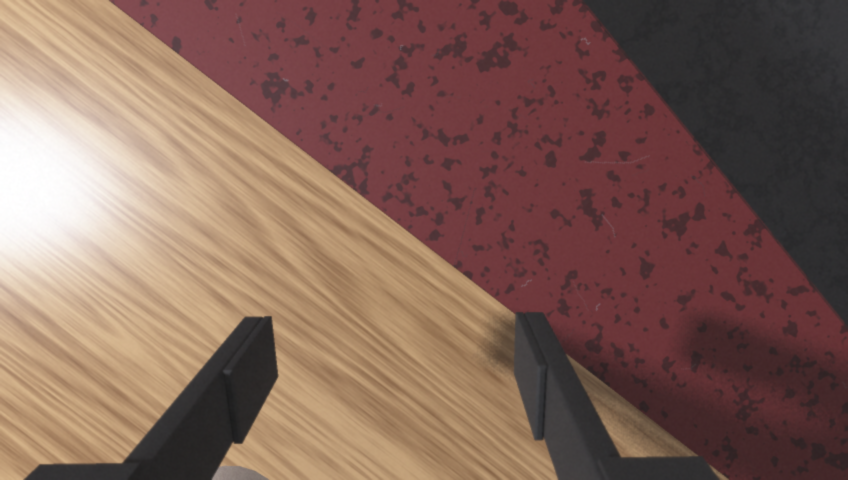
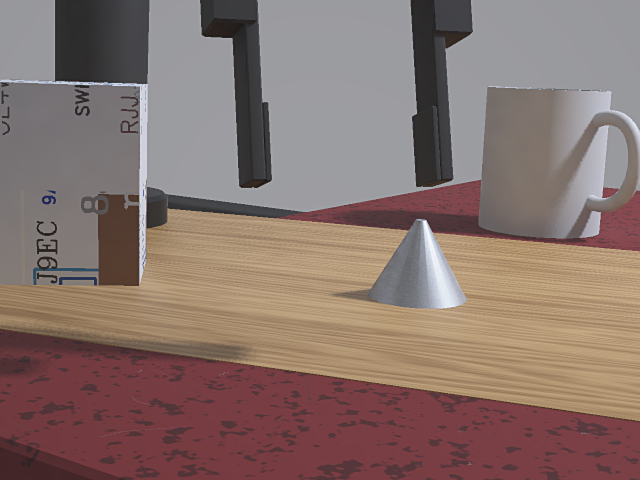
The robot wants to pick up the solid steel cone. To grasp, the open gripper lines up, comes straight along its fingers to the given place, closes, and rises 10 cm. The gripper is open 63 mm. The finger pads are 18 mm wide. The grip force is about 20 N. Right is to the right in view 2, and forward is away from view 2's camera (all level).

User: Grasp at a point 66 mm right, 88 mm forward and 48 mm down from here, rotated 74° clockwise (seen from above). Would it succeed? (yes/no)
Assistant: no
